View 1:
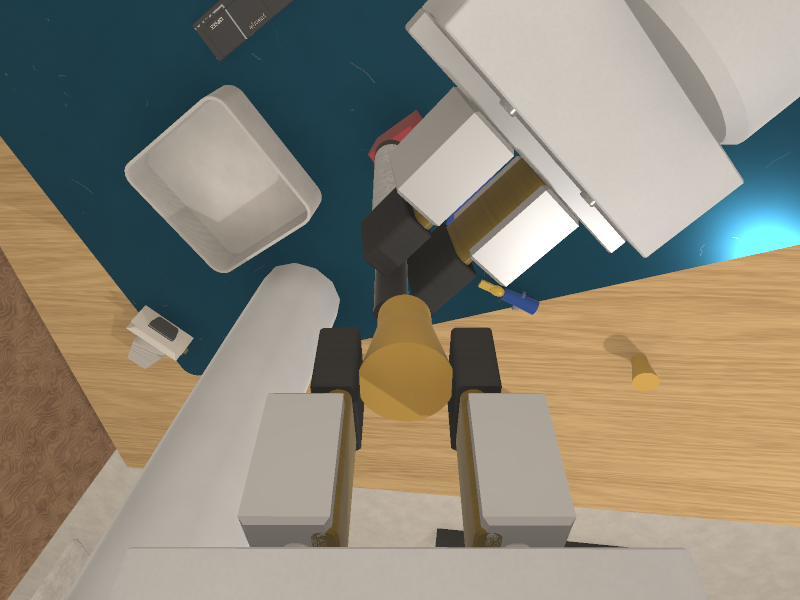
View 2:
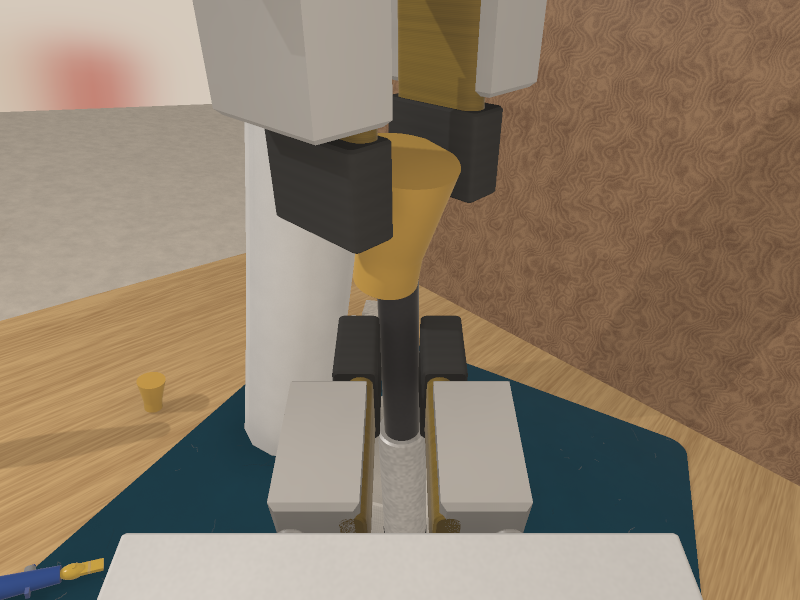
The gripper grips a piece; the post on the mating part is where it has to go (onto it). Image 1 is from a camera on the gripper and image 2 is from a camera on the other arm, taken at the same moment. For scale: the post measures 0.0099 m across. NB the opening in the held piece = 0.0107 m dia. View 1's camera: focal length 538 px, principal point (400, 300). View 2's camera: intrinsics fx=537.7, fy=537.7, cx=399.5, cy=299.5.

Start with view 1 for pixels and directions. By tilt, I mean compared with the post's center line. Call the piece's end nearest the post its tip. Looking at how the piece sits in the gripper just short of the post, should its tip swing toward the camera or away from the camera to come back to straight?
Its tip should swing 12.0° toward the camera.
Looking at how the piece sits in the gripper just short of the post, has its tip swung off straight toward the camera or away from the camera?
Its tip has swung 12.0° away from the camera.
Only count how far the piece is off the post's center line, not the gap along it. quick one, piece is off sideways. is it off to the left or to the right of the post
to the right
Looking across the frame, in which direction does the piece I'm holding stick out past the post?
To the right.
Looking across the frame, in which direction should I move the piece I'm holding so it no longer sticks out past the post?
To the left.
